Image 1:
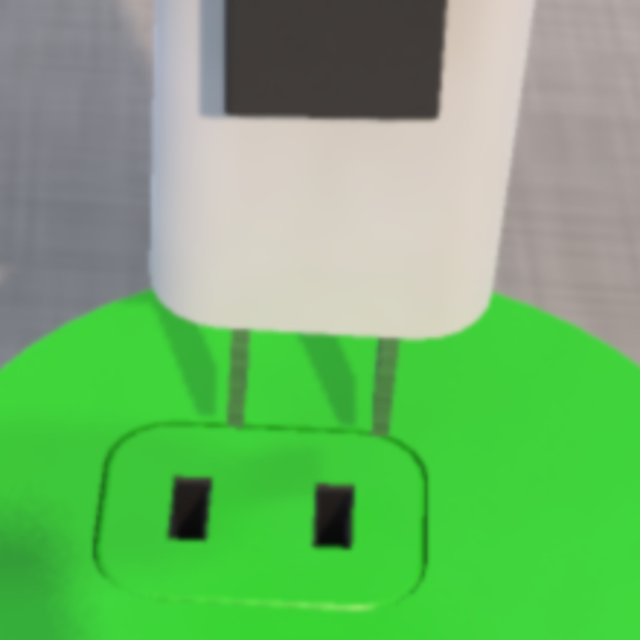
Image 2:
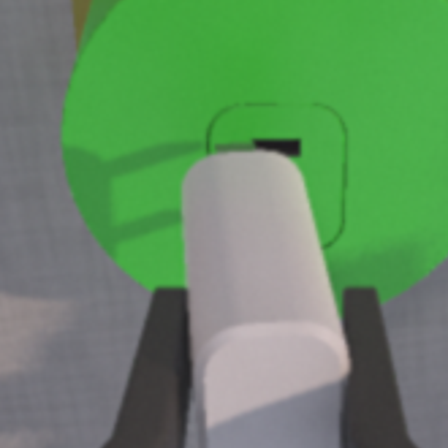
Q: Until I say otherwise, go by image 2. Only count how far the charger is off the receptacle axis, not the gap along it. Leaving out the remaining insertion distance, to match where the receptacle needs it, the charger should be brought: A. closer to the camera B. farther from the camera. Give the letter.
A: B
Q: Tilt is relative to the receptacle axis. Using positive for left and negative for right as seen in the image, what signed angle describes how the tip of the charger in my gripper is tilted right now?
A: 4°
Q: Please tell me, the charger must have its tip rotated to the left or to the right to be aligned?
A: To the right.
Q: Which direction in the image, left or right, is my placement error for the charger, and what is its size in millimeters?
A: Left, 7.0 mm
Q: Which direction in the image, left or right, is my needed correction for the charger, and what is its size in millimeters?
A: Right, 7.0 mm
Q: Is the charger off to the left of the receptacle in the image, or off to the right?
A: It's off to the left.
